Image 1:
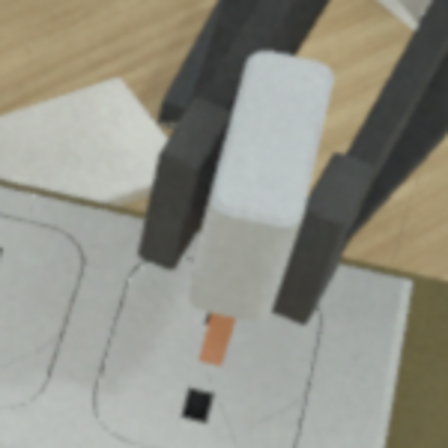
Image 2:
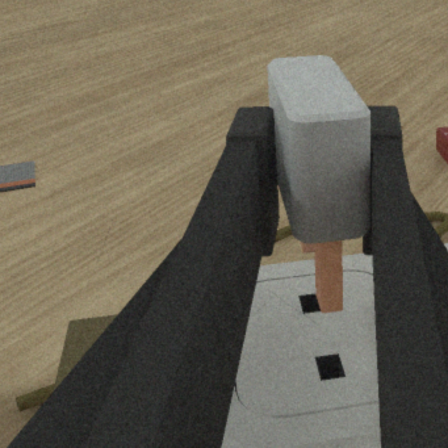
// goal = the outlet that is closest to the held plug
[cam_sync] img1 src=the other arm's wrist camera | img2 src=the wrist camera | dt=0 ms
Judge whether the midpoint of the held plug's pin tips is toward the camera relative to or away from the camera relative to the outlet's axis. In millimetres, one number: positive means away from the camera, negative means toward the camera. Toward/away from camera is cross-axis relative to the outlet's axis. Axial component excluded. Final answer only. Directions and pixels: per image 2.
-0.4
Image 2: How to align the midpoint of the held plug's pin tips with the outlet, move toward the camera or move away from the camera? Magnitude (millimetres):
0.4 mm away
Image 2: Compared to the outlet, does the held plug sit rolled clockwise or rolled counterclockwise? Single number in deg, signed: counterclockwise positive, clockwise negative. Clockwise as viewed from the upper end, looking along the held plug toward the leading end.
0
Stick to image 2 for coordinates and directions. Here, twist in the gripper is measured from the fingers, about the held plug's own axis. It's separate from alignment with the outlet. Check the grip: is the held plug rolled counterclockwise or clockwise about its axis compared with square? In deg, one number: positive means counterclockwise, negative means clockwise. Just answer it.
12
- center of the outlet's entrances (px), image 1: (209,358)
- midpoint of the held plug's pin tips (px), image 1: (224,304)
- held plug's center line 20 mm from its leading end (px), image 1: (248,223)
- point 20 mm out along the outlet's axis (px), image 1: (231,285)
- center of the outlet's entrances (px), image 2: (320,332)
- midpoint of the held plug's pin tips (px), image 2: (319,273)
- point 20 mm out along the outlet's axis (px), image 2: (317,248)
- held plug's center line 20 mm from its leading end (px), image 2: (316,182)
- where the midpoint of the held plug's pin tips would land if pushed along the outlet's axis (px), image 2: (321,334)
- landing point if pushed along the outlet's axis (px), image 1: (209,356)
